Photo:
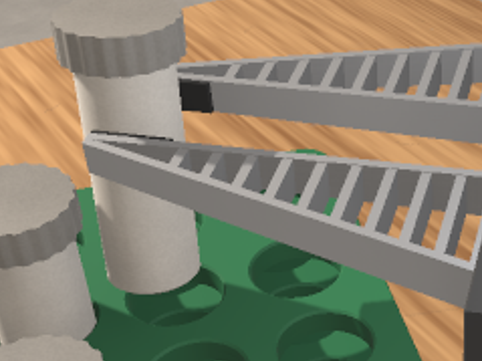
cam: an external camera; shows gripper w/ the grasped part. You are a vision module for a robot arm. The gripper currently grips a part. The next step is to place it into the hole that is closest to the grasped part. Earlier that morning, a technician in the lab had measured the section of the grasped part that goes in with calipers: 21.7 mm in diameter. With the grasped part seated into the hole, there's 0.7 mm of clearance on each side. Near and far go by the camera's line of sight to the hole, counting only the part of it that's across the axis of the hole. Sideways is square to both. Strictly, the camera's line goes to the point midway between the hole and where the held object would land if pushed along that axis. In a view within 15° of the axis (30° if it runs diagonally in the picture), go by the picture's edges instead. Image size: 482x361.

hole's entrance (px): (175, 292)
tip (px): (154, 272)
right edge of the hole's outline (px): (222, 283)
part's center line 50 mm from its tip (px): (128, 88)
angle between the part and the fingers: 91°
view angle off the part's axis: 57°
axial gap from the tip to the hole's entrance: 8 mm
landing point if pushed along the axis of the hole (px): (159, 295)
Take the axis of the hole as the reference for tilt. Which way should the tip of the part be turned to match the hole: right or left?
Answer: Right
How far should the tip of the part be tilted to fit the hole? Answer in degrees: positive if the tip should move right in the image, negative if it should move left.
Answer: +3°
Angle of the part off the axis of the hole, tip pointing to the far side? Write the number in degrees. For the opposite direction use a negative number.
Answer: -7
